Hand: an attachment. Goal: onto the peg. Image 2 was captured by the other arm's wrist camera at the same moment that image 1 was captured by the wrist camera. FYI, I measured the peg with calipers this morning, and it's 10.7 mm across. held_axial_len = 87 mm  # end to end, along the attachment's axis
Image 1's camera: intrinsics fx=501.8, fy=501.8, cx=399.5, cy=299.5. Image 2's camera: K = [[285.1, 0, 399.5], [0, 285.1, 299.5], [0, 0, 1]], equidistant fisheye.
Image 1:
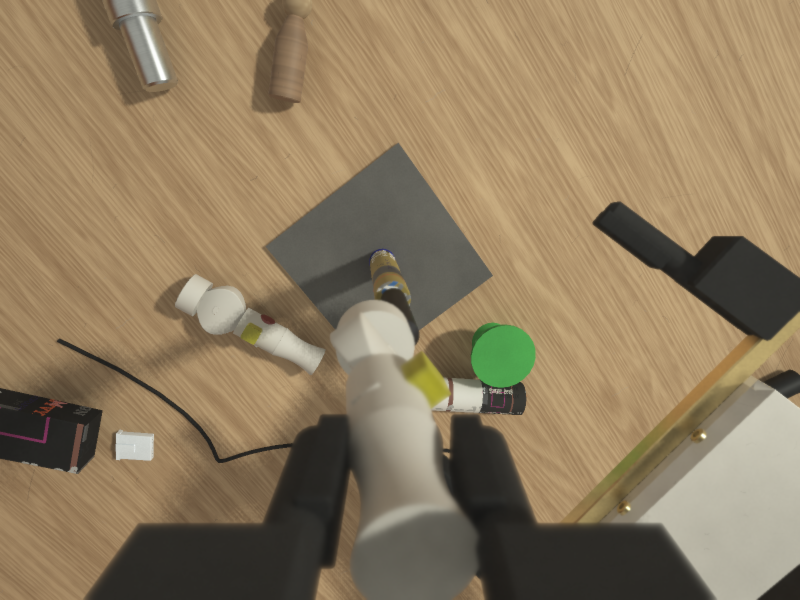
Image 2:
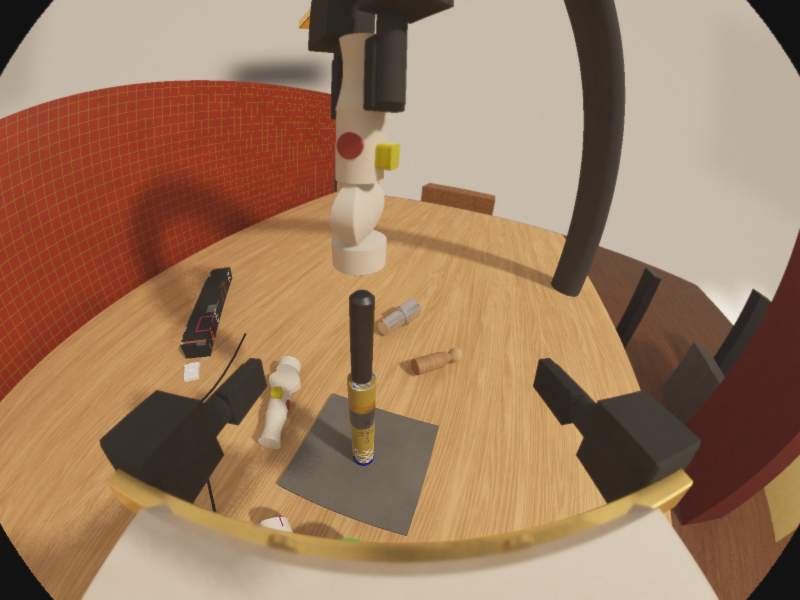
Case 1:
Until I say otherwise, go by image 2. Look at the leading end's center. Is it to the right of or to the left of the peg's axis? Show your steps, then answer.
Leading end at [359, 262], peg at [362, 293]
Gap along the axis ≈ 8.8 mm
Pushed straight on, it lands at [358, 280]
Its miss has a component of 3.7 px to the left
Scale that way ≈ 2.4 px/mm
Offset = 3.7 / 2.4 = 1.5 mm
Answer: Left
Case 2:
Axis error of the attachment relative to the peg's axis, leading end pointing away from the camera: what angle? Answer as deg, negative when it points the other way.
+3
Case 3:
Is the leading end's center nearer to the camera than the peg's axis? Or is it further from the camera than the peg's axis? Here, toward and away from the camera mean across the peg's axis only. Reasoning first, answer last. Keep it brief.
Image 2: leading end at [359, 262], peg at [362, 293]
Image 1: leading end at [372, 334], peg at [403, 337]
Let g be the gap along the axis, d the offset away from image 2's camera, and s the offset to the right in image 2
s ≈ -1.5 mm
In image 2 it looks 13.2 mm out along the axis: 0.85 g + 0.53 d = 13.2
In image 1 it looks -3.3 mm out along the axis: 0.33 g - 0.67 d - 0.67 s = -3.3
Solving: g = 8.8 mm, d = 10.8 mm
Answer: Further
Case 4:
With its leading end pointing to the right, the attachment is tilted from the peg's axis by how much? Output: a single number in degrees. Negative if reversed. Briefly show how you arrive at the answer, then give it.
Leading end at [359, 262]
50 mm back along its center line: [360, 139]
If it were straight, that would be at [364, 138]
The difference has a component of 3.2 px to the left
At about 2.82 px/mm, that's 3.2 / 2.82 = 1.1 mm
Its rear end leans asin(1.1 / 50) = 1° that way, so its leading end points to the right
Answer: +1
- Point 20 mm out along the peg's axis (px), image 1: [410, 359]
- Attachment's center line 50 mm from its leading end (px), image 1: [389, 420]
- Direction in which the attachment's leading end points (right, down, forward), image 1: [-0.12, -0.29, 0.95]
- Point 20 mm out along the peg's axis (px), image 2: [363, 247]
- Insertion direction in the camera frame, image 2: [-0.09, 0.84, 0.54]
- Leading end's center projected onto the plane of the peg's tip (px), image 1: [372, 326]
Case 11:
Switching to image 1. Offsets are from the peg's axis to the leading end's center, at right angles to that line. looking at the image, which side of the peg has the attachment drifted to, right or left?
left
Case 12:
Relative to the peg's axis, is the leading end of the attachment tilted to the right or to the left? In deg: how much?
Left, 2 degrees
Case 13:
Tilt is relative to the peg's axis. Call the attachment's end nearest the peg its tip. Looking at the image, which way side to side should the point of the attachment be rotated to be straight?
Right
